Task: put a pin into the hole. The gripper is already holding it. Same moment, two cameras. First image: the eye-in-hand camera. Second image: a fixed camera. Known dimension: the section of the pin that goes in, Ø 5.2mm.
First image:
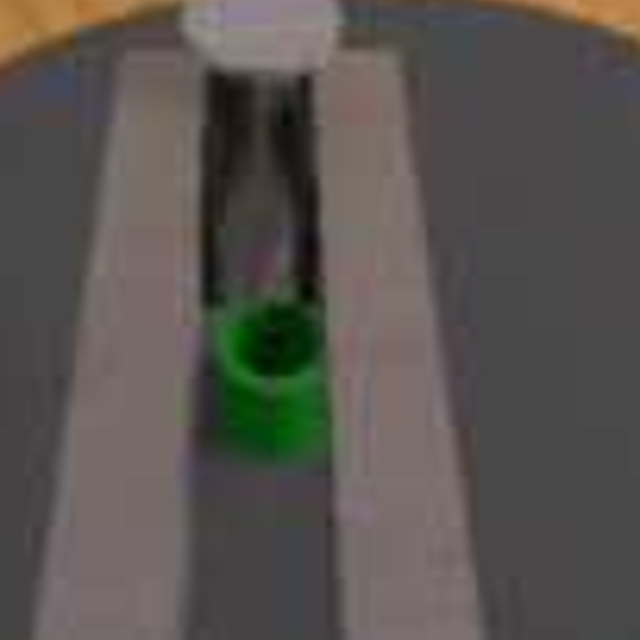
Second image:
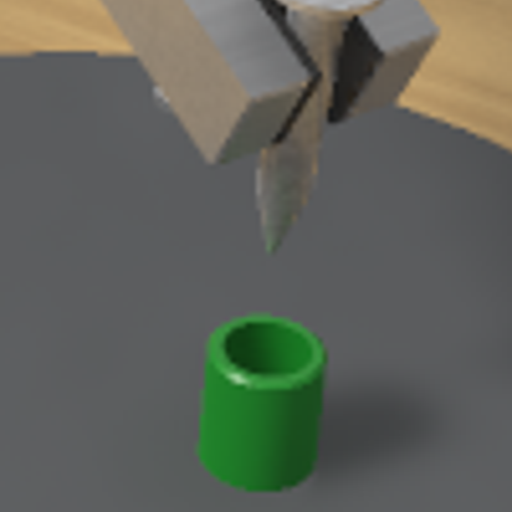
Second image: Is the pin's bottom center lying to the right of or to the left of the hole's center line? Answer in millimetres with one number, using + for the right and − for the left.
-0.6
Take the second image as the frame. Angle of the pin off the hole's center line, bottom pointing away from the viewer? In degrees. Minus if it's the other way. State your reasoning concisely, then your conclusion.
Bottom at [271, 250]
20 mm back along its center line: [303, 82]
If it were straight, that would be at [289, 68]
The difference has a component of 11.3 px toward the viewer
At about 6.32 px/mm, that's 11.3 / 6.32 = 1.8 mm
Its back end leans asin(1.8 / 20) = 5° that way, so its bottom points away from the viewer
So: 5
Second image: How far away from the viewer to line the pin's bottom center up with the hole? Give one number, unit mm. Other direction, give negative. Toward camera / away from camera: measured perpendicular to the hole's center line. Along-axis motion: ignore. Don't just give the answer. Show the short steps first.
The second image: bottom at [271, 250], hole at [267, 348]
The first image: bottom at [254, 312], hole at [274, 339]
Let g be the gap along the axis, d the offset away from the second image's camera, and s the offset to the right in the second image
s ≈ -0.6 mm
In the second image it looks 8.8 mm out along the axis: 0.8 g + 0.6 d = 8.8
In the first image it looks 2.2 mm out along the axis: 0.55 g - 0.64 d + 0.54 s = 2.2
Solving: g = 8.5 mm, d = 3.4 mm
So: -3.4
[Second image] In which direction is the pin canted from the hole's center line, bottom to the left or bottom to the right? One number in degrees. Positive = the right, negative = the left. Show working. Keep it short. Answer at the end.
Bottom at [271, 250]
20 mm back along its center line: [303, 82]
If it were straight, that would be at [289, 68]
The difference has a component of 15.1 px to the right
At about 11.49 px/mm, that's 15.1 / 11.49 = 1.3 mm
Its back end leans asin(1.3 / 20) = 4° that way, so its bottom points to the left
So: -4
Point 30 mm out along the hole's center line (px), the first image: [279, 123]
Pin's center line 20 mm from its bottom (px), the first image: [258, 143]
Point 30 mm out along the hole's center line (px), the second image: [295, 75]
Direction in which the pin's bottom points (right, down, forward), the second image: [-0.05, 0.81, 0.59]
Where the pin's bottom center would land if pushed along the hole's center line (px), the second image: [263, 326]
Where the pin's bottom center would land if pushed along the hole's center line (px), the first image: [254, 366]
